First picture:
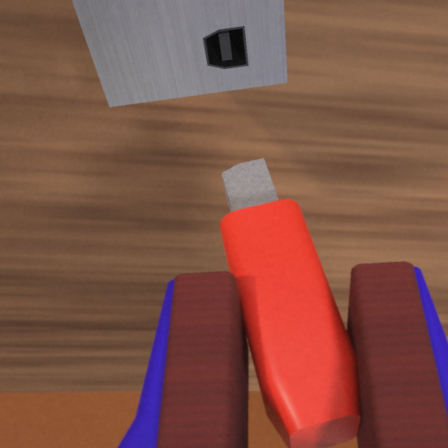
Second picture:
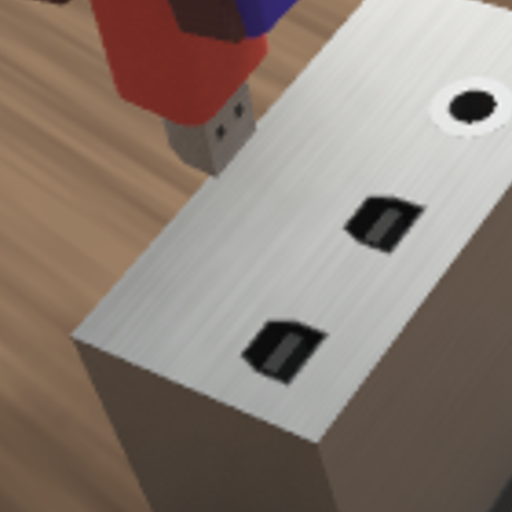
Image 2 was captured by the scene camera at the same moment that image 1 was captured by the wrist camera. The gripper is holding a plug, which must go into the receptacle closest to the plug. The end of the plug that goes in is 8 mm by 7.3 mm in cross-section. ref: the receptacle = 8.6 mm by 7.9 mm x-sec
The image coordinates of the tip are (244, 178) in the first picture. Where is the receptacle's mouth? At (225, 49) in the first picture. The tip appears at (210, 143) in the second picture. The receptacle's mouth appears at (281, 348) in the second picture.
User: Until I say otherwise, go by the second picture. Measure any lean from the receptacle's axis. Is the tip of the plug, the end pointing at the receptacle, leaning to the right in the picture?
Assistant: No
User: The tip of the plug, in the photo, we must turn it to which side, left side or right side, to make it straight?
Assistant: right
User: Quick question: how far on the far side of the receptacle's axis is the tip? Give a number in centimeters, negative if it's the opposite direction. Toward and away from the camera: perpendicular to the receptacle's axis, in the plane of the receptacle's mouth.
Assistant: -0.04
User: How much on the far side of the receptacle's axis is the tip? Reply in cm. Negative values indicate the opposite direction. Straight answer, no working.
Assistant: -0.04
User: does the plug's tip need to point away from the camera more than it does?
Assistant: no
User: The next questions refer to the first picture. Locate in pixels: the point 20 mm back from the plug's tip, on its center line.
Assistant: (274, 273)
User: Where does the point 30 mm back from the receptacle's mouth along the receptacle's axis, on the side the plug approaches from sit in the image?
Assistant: (239, 145)
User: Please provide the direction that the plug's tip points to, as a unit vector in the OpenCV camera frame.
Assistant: [-0.24, -0.77, 0.59]
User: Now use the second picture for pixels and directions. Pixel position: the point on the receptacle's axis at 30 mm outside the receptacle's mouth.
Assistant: (229, 186)
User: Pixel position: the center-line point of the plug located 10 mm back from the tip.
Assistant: (196, 83)
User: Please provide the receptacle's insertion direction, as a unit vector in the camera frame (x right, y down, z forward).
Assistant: [0.15, 0.64, 0.75]
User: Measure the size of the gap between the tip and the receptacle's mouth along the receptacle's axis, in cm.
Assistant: 3.76
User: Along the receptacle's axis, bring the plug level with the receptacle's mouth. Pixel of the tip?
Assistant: (278, 351)
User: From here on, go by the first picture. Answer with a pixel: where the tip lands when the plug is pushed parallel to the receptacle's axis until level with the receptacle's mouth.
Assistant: (226, 51)
